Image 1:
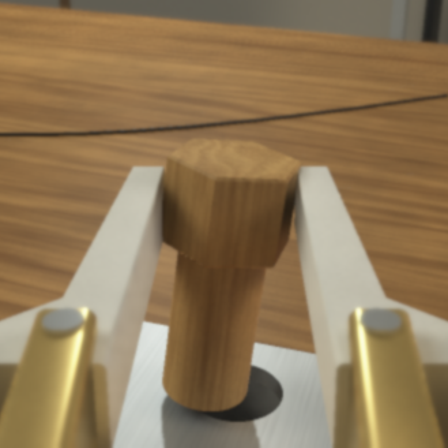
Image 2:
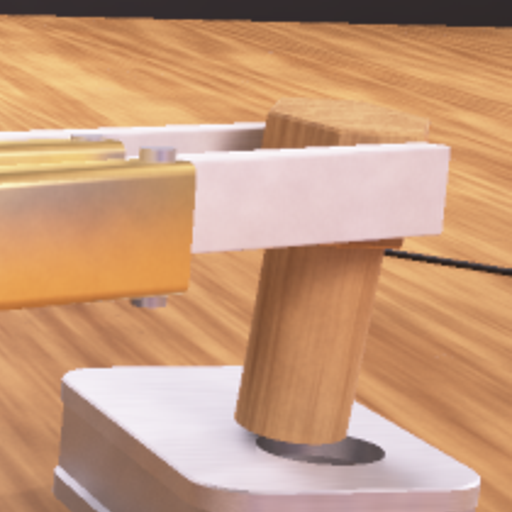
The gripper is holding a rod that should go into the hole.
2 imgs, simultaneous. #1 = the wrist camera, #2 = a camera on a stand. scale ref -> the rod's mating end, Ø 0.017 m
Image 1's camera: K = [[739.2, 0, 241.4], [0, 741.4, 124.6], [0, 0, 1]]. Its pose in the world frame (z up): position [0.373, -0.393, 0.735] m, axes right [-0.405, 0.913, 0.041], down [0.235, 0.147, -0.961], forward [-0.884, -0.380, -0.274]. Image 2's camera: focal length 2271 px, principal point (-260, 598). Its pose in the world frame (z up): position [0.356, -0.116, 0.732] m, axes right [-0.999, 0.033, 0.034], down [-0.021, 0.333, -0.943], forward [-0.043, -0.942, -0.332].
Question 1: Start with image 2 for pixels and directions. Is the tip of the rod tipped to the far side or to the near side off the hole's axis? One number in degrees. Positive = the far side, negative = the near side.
+4
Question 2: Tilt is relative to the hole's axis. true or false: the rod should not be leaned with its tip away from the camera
true
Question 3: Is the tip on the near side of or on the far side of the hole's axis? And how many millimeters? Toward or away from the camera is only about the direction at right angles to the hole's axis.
4.1 mm to the far side
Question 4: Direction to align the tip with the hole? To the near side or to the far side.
Near side
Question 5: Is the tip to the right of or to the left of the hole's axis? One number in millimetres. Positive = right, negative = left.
-4.8
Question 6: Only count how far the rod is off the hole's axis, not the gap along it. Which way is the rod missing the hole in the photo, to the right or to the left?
It's missing it to the left.
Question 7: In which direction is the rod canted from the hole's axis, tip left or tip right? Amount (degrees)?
4° left
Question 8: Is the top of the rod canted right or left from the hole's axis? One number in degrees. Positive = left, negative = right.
-4
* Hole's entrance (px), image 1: (235, 390)
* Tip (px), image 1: (204, 383)
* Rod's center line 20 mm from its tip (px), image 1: (217, 293)
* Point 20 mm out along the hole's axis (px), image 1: (239, 301)
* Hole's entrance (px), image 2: (320, 447)
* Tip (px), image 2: (290, 424)
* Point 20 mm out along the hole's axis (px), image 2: (336, 316)
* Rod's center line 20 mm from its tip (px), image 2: (314, 298)
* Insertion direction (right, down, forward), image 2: [-0.03, 0.94, 0.33]
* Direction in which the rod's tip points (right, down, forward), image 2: [-0.09, 0.91, 0.40]
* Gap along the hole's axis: 2.0 mm
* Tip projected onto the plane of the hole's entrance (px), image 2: (288, 437)
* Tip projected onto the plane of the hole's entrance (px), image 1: (204, 392)
